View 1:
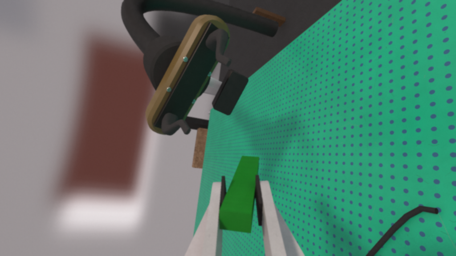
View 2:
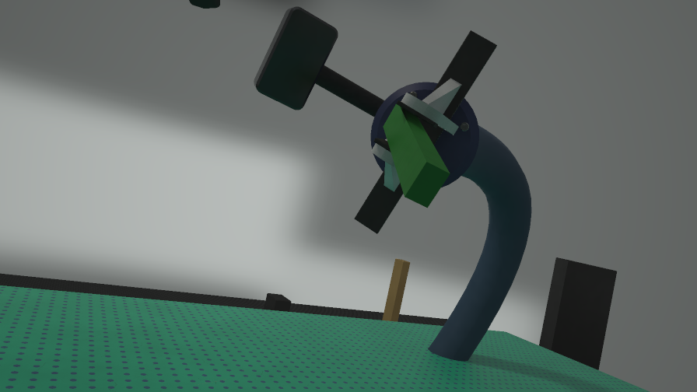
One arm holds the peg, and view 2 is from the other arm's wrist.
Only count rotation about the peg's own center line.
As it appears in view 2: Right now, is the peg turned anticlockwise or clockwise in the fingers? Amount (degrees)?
anticlockwise, 3°
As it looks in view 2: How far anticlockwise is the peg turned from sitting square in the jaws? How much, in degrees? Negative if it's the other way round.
+3
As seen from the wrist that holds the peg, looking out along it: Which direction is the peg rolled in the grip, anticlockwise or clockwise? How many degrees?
clockwise, 3°
